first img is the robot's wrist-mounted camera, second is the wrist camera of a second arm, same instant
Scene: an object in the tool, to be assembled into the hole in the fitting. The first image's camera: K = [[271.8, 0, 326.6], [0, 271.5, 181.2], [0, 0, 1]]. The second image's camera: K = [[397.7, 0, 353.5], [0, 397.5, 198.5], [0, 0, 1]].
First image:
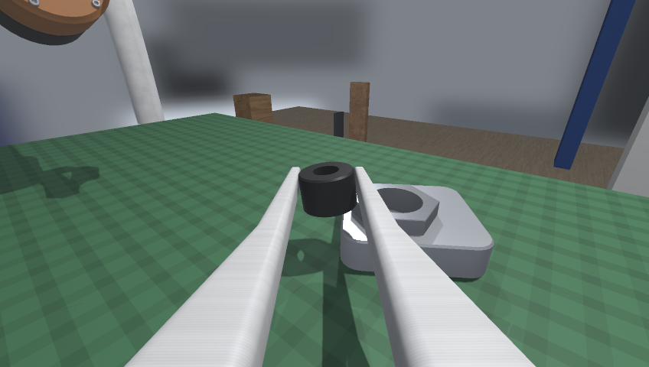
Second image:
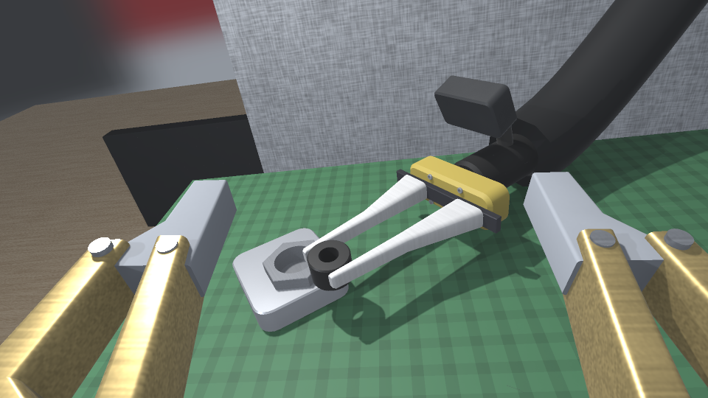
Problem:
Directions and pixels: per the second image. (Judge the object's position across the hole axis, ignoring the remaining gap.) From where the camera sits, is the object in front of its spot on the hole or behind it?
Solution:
in front
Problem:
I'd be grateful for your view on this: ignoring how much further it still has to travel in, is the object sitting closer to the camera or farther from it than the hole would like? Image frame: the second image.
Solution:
closer
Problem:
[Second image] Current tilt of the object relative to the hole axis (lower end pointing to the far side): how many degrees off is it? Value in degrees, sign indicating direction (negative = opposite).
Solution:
6.6
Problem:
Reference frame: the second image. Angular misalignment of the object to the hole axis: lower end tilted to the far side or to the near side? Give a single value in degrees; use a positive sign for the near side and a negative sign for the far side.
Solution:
-6.6
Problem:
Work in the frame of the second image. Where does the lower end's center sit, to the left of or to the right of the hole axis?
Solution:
Right
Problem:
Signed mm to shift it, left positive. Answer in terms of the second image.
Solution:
26 mm
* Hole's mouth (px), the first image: [395, 199]
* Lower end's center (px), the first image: [329, 203]
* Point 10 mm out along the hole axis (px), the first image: [396, 185]
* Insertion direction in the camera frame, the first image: [0.01, 0.91, 0.41]
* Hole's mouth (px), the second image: [294, 259]
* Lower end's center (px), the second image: [332, 273]
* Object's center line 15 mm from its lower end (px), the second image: [329, 260]
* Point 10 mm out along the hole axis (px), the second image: [291, 249]
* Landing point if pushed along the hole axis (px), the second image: [333, 277]
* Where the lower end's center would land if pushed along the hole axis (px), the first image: [329, 209]
